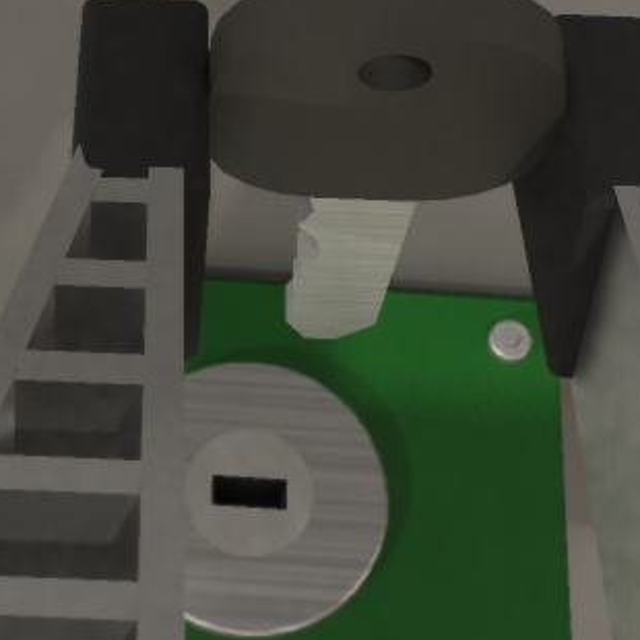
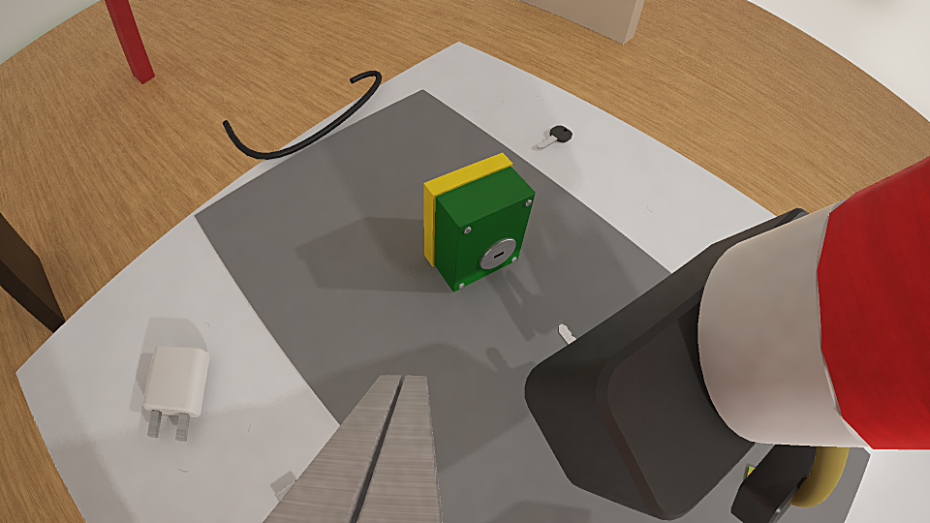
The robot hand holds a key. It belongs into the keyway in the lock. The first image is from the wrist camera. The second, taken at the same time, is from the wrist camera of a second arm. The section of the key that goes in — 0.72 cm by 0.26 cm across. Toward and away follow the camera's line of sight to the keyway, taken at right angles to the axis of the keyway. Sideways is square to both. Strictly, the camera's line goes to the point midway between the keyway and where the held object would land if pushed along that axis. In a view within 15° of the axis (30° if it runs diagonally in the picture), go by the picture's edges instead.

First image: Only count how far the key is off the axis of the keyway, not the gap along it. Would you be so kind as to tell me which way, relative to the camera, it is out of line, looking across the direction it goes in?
Toward the camera
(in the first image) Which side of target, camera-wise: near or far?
Near.
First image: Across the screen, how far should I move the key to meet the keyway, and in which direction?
1.7 mm to the left
